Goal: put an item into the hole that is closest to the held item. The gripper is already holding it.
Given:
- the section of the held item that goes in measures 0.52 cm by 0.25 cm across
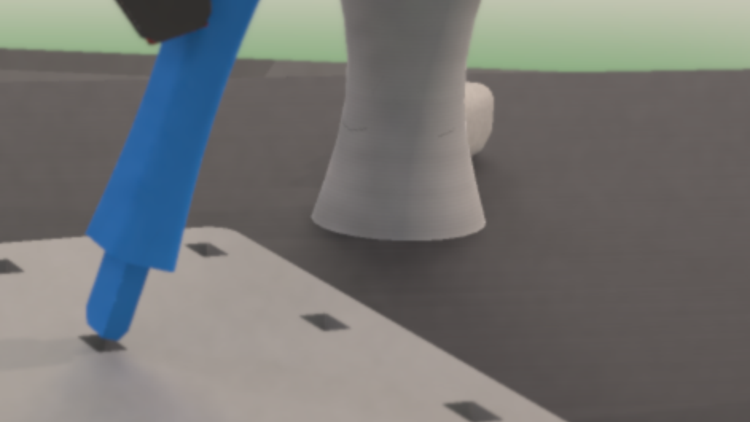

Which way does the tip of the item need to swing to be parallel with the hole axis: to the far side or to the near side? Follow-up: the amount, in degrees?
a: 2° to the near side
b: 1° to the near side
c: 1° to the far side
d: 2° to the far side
d

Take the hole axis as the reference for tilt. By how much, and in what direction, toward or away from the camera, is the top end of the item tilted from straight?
2° away from the camera

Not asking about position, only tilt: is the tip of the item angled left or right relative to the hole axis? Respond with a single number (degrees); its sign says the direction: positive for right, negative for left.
-17

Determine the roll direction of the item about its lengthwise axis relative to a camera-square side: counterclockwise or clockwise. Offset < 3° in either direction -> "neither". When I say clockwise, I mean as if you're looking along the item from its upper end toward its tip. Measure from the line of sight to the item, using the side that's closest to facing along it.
Counterclockwise
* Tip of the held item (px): [102, 332]
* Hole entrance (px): [102, 342]
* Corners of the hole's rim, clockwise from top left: [76, 336], [106, 333], [128, 349], [98, 352]
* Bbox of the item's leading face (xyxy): [86, 323, 118, 341]
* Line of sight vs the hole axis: 74°
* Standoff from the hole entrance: 1.0 mm
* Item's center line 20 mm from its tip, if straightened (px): [106, 120]
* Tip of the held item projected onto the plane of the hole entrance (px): [102, 342]
